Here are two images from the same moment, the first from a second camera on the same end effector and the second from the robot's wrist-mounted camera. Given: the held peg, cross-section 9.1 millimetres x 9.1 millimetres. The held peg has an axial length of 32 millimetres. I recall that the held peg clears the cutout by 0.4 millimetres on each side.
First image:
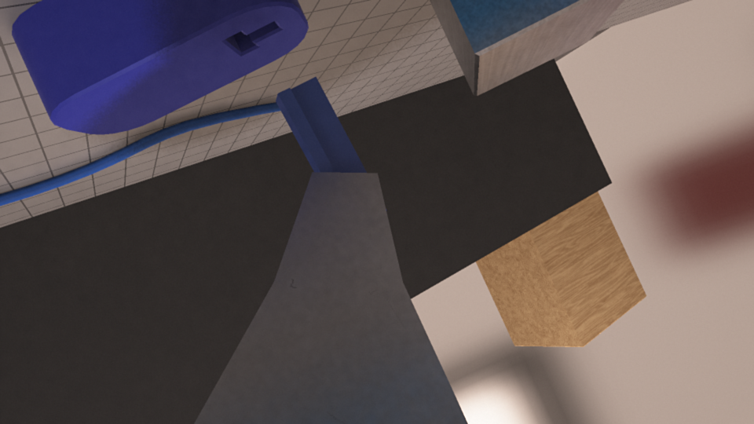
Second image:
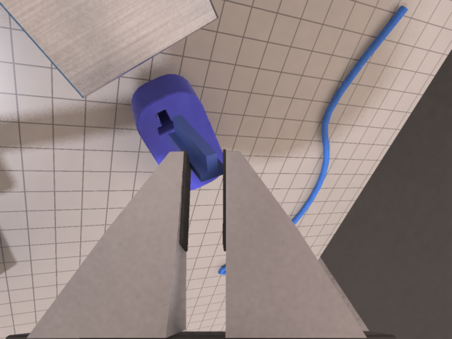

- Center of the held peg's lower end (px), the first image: [295, 87]
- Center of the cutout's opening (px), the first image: [255, 37]
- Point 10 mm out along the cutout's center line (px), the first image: [276, 81]
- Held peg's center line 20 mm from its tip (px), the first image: [341, 172]
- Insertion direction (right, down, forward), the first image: [-0.42, -0.91, 0.01]
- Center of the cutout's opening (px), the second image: [165, 121]
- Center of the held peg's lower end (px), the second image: [178, 126]
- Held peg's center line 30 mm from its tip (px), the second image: [209, 163]
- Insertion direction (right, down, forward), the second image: [-0.32, -0.60, 0.73]
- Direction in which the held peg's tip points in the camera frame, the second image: [-0.45, -0.50, 0.74]
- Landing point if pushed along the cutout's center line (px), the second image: [172, 112]
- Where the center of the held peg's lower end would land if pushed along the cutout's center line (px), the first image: [272, 38]
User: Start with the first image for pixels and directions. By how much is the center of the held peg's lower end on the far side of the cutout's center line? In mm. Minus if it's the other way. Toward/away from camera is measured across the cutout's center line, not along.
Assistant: 3.9
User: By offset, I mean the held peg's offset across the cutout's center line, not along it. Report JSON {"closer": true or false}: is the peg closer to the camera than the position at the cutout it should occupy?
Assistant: {"closer": false}
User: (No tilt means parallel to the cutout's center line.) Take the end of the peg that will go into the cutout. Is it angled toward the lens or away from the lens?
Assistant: Toward the lens
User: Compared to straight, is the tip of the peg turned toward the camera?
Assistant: Yes
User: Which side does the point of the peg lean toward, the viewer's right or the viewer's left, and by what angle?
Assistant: The viewer's left, 4°
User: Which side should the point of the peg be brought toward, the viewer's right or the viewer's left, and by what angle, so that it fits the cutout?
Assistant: The viewer's right, 4°
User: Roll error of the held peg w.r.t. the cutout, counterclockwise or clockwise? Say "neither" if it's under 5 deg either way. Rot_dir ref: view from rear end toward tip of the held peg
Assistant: Clockwise
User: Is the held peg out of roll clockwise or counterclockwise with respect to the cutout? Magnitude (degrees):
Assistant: Clockwise, 16 deg
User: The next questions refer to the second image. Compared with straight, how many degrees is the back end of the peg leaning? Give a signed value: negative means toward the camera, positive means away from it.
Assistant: -3°
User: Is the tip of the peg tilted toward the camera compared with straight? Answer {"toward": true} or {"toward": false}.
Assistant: {"toward": false}
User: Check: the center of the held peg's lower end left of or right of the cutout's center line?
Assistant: Right
